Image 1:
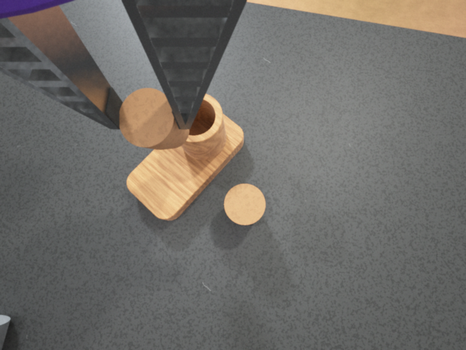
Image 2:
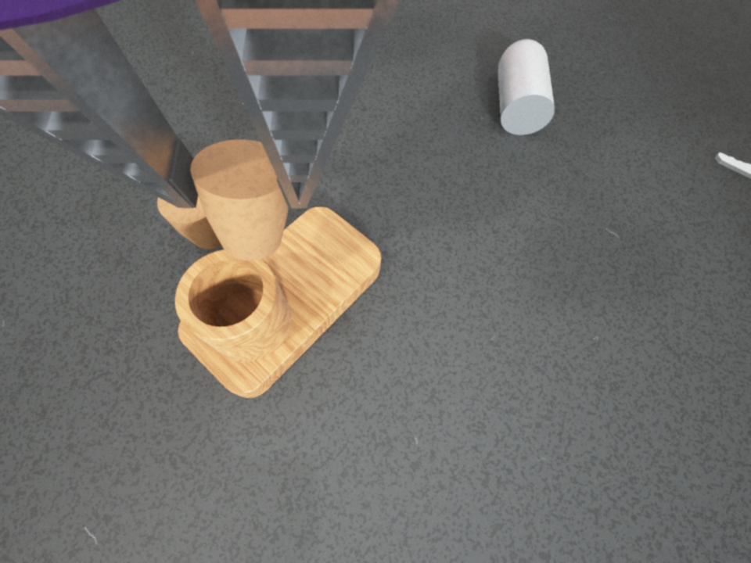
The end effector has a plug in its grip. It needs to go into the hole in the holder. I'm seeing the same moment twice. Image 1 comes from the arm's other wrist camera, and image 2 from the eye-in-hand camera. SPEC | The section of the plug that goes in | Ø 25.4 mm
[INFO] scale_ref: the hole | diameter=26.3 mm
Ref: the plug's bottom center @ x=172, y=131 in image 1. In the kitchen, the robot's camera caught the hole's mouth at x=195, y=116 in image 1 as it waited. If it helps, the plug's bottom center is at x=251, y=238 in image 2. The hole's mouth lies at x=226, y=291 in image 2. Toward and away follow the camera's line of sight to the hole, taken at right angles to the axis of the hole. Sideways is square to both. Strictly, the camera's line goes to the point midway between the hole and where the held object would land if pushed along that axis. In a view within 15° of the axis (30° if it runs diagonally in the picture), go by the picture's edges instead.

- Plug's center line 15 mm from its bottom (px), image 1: x=160, y=125
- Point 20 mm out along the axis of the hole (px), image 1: x=187, y=98
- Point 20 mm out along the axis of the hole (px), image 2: x=205, y=267
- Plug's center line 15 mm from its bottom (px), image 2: x=247, y=206
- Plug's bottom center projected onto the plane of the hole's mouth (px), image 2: x=259, y=254
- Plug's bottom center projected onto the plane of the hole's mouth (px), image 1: x=178, y=139
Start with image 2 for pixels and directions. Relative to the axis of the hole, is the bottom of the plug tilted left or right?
Left
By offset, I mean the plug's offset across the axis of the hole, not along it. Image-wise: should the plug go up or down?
Down
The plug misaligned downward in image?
No
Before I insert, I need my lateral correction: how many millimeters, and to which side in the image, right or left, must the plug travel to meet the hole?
10.0 mm, left
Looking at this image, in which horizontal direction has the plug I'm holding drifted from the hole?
To the right.
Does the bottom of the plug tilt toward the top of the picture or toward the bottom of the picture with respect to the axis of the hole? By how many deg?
13° down
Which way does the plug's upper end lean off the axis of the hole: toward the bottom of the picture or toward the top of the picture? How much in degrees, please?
13° up
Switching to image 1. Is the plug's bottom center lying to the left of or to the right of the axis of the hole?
Left
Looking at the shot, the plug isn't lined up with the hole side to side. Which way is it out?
Left
